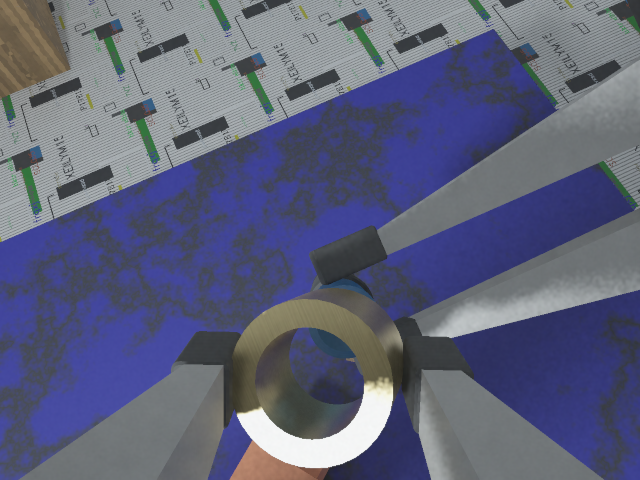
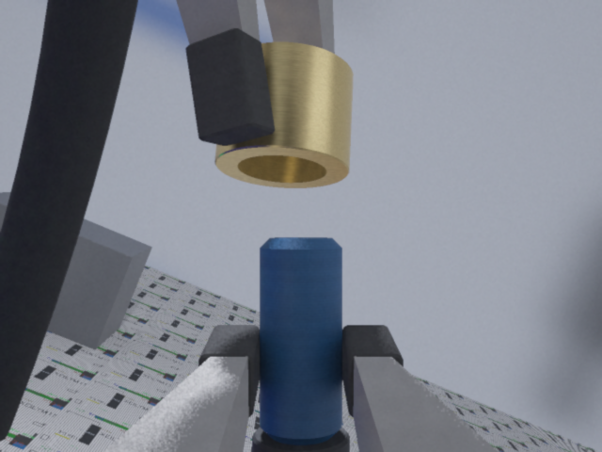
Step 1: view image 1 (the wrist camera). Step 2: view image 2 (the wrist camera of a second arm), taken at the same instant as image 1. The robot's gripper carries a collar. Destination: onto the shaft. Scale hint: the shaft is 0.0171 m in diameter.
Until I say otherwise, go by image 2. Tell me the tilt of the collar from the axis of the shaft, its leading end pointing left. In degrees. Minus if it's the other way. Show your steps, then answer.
Leading end at (282, 170)
20 mm back along its center line: (288, 83)
If it were straight, that would be at (282, 76)
The difference has a component of 5.6 px right
At about 4.58 px/mm, that's 5.6 / 4.58 = 1.2 mm
Its tail end leans asin(1.2 / 20) = 3° that way, so its leading end points left
Final answer: 3
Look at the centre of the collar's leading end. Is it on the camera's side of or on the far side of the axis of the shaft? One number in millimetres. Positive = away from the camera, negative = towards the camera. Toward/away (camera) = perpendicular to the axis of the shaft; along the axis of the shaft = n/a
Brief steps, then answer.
Leading end at (282, 170), shaft at (300, 237)
Gap along the axis ≈ 14.4 mm
Pushed straight on, it lands at (282, 237)
Its miss has a component of 0.5 px away from the camera
Scale that way ≈ 0.11 px/mm
Offset = 0.5 / 0.11 = 4.5 mm
Final answer: 4.5
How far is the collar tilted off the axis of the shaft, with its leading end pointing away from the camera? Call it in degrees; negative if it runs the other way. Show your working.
If it were straight, the collar would be seen about 95° from end-on
It's seen about 107° from end-on
Its tail end leans 107 - 95 = 12° away from the camera, so its leading end points towards the camera
Final answer: -12
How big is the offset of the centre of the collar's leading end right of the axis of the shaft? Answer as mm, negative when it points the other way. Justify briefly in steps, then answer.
Leading end at (282, 170), shaft at (300, 237)
Gap along the axis ≈ 14.4 mm
Pushed straight on, it lands at (282, 237)
Its miss has a component of 18.7 px left
Scale that way ≈ 4.74 px/mm
Offset = 18.7 / 4.74 = 3.9 mm
Final answer: -3.9
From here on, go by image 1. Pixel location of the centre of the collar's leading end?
(334, 357)
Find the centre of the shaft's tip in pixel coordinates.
(344, 322)
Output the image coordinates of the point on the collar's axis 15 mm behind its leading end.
(317, 374)
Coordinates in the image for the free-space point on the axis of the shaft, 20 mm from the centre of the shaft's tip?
(348, 334)
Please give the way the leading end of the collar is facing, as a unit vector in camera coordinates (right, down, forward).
[0.22, -0.01, 0.97]
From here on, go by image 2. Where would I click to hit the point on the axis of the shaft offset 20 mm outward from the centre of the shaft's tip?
(300, 141)
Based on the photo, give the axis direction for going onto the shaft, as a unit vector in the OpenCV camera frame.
[0.00, 1.00, 0.00]
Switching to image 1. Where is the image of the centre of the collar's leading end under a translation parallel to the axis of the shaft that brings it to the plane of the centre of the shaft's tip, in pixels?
(333, 347)
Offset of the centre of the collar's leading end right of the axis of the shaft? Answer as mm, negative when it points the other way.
-2.6
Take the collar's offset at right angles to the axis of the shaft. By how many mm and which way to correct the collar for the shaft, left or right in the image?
2.6 mm right
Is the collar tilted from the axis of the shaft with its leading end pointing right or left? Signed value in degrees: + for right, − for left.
13
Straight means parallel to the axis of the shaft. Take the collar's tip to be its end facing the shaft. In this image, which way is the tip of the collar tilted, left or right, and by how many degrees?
Right, 13 degrees
